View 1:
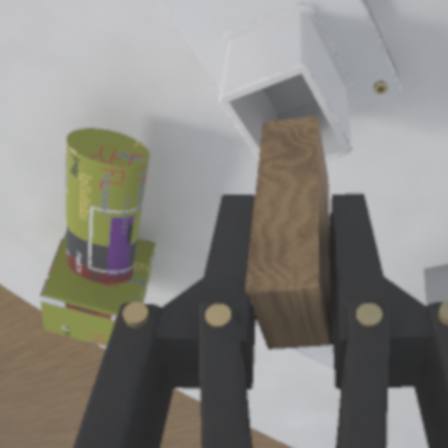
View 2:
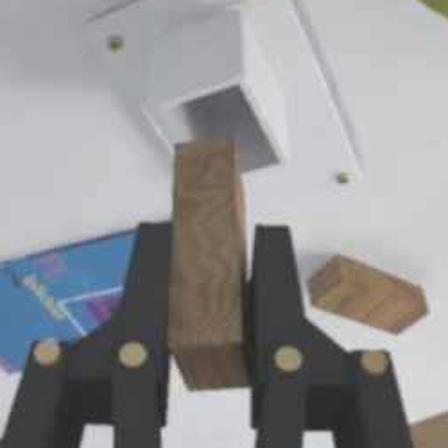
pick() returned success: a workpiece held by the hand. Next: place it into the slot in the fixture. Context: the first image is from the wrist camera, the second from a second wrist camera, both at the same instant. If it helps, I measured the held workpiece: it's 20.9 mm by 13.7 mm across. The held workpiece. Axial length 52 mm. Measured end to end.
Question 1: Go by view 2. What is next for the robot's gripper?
Turn the workpiece 15.4° counterclockwise, as seen from its tail end. Then push it straight in.

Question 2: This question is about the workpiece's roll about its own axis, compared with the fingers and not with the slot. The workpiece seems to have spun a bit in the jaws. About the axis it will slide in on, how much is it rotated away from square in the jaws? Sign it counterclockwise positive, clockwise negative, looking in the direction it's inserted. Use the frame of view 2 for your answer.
9.3°

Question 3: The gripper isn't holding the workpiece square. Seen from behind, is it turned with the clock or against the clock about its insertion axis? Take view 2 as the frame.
It's turned against the clock.

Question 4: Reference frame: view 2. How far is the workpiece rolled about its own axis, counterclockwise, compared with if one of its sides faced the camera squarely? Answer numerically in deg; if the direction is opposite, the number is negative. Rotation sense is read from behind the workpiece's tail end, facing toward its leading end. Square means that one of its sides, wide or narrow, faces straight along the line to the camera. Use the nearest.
8.3

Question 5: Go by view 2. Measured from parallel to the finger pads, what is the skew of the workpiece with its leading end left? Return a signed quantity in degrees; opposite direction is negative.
1.7
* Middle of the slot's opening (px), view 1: [287, 126]
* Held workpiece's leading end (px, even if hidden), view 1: [296, 150]
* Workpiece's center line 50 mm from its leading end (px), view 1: [291, 311]
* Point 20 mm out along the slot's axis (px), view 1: [286, 177]
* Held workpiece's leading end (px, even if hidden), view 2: [211, 169]
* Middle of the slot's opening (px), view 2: [221, 137]
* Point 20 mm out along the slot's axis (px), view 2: [221, 197]
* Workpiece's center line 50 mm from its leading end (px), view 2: [212, 358]
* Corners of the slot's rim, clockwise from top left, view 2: [156, 111], [238, 83], [280, 163], [206, 184]
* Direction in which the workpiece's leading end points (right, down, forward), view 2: [0.00, -0.87, 0.49]
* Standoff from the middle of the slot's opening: 10.5 mm
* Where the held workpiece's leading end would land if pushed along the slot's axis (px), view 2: [211, 139]
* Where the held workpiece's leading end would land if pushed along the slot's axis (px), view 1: [296, 124]
